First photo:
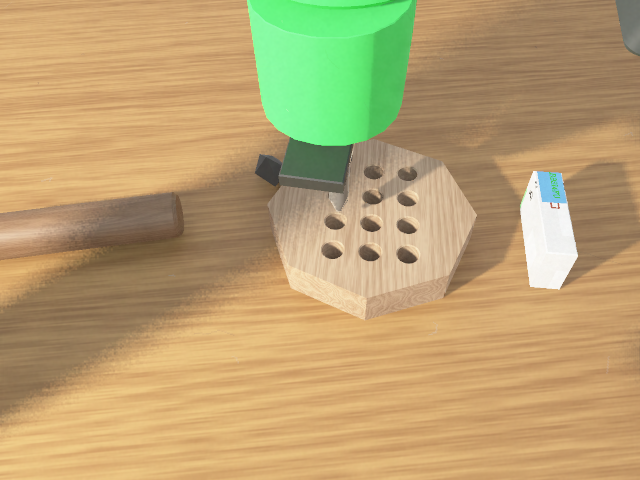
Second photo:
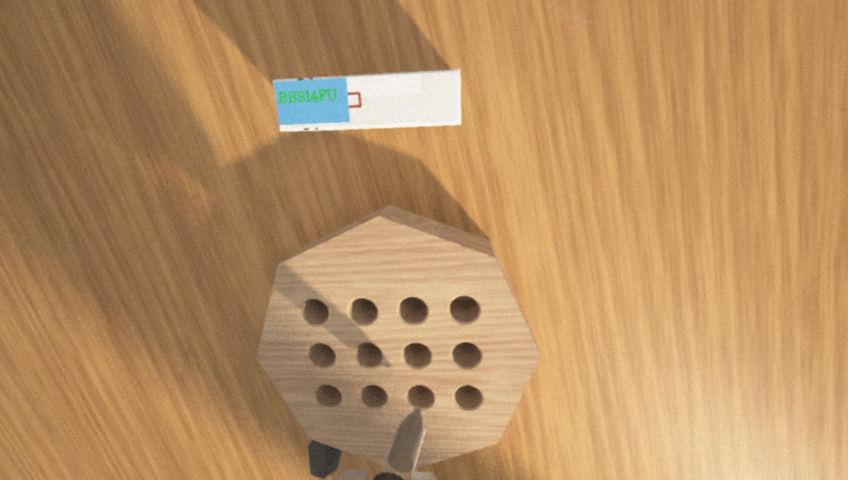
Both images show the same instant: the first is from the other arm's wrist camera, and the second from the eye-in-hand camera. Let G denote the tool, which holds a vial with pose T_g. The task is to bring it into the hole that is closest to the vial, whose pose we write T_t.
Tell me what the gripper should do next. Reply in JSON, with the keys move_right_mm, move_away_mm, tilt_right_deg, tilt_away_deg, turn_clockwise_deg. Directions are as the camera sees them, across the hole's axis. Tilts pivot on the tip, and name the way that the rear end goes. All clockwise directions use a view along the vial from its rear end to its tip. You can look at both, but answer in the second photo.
{"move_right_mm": 0.0, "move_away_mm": 1.8, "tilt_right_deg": 7, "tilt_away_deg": -2, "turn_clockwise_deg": 0}
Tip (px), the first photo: (338, 210)
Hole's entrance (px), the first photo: (335, 220)
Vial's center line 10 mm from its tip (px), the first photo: (339, 196)
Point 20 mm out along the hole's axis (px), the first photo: (335, 195)
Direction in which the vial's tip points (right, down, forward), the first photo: [0.02, 0.71, 0.70]
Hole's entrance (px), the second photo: (420, 397)
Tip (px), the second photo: (418, 409)
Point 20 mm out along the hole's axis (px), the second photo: (414, 435)
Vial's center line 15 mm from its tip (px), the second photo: (408, 439)
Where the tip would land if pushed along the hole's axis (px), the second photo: (420, 393)
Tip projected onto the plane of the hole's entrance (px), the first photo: (338, 221)
